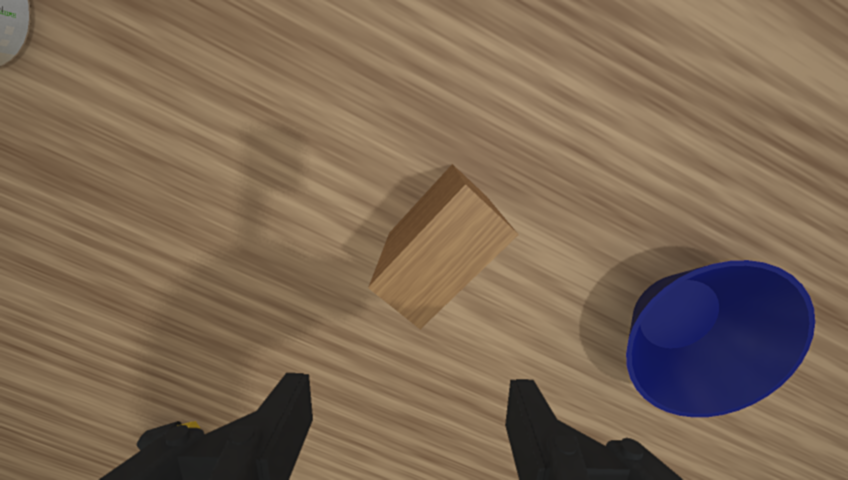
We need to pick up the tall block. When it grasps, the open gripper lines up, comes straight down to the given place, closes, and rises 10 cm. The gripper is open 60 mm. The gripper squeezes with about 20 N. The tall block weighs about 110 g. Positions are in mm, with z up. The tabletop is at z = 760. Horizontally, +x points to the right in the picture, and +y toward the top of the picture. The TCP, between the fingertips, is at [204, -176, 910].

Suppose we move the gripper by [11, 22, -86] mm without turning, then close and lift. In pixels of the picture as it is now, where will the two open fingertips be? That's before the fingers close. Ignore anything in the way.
[381, 242] and [497, 245]

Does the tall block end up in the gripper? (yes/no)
yes
